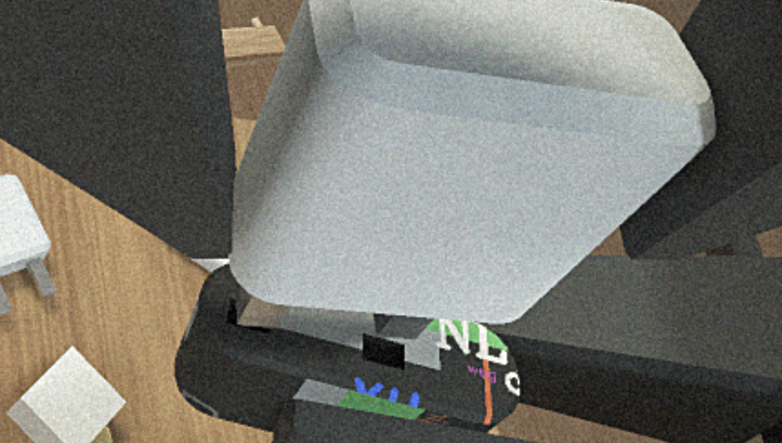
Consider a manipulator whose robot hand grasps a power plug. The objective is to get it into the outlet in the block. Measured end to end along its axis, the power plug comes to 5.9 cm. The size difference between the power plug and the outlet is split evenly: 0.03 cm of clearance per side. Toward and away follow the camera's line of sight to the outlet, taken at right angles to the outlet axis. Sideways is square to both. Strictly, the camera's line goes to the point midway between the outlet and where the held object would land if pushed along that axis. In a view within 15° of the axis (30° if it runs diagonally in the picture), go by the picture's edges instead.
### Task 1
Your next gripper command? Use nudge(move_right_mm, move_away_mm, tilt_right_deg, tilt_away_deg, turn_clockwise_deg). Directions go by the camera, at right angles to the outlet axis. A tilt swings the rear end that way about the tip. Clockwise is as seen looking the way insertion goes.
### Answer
nudge(-0.1, 0.0, -1, 0, 12)

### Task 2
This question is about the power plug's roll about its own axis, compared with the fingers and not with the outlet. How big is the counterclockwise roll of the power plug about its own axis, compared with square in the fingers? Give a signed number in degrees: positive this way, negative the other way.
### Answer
5

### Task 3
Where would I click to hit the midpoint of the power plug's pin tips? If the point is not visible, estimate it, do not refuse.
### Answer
(325, 321)

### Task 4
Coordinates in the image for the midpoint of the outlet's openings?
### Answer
(316, 334)

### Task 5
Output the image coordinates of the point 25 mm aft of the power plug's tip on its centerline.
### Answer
(388, 231)

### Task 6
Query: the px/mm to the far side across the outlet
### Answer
5.3

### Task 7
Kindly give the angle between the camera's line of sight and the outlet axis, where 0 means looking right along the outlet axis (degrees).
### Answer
34

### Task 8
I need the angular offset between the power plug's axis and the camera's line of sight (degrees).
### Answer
35

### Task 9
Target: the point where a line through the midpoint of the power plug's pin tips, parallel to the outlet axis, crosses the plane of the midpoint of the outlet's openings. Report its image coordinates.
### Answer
(317, 334)

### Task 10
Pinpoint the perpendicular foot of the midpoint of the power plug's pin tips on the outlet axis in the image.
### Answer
(324, 321)

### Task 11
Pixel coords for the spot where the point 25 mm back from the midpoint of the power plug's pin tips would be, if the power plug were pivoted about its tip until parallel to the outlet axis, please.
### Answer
(386, 229)

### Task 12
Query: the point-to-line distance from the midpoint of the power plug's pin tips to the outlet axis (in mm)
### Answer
0.1

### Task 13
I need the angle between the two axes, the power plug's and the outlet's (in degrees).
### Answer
1
